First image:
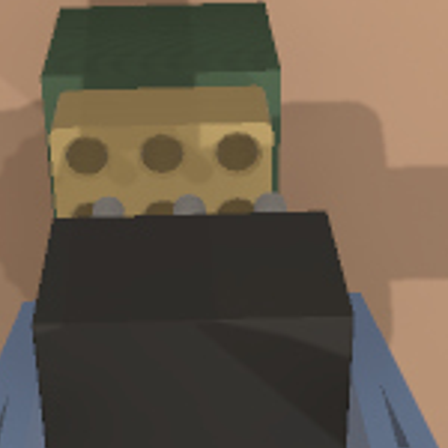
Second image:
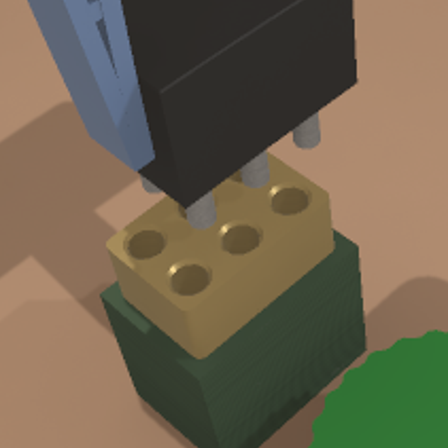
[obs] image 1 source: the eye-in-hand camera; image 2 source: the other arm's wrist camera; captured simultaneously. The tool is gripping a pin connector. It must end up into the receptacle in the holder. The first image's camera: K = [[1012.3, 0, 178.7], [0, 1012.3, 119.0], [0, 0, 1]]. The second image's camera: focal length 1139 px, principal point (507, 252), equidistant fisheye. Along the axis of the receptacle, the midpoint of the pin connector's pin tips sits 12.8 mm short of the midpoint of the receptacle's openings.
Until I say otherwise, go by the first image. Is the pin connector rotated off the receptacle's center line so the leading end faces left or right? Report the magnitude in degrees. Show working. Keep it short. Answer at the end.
Leading end at (190, 242)
30 mm back along its center line: (194, 374)
If it were straight, that would be at (194, 374)
The difference has a component of 0.0 px right
At about 8.02 px/mm, that's 0.0 / 8.02 = 0.0 mm
Its tail end leans asin(0.0 / 30) = 0° that way
=> 0°

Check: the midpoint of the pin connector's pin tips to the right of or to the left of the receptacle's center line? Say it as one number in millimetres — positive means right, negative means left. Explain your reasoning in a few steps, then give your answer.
Leading end at (190, 242), receptacle at (163, 189)
Gap along the axis ≈ 12.8 mm
Pushed straight in, it lands at (188, 198)
Its miss has a component of 25.7 px right
Scale that way ≈ 6.16 px/mm
Offset = 25.7 / 6.16 = 4.2 mm
=> 4.2

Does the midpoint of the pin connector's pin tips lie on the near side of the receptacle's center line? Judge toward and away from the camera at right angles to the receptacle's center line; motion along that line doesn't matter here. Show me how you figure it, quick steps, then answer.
The first image: leading end at (190, 242), receptacle at (163, 189)
The second image: leading end at (232, 161), receptacle at (217, 219)
Let g be the gap along the axis, d the offset away from the first image's camera, and s the offset to the right in the first image
s ≈ 4.2 mm
In the first image it looks 7.9 mm out along the axis: 0.5 g + 0.86 d - 0.02 s = 7.9
In the second image it looks 9.2 mm out along the axis: 0.68 g - 0.63 d + 0.38 s = 9.2
Solving: g = 12.9 mm, d = 1.8 mm
=> No

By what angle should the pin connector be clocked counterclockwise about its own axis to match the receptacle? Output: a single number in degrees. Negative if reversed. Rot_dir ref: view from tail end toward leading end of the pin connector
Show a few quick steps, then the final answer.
Across its leading end, its midline runs from (100, 244) to (280, 239)
Matched to the receptacle, that would run from (100, 244) to (280, 239)
So it's rolled about 0°
=> 0
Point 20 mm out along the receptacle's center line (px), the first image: (162, 259)
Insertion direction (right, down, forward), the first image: [-0.01, -0.44, 0.90]
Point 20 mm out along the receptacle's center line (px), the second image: (201, 139)
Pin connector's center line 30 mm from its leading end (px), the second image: (208, 22)
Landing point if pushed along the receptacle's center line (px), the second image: (241, 211)
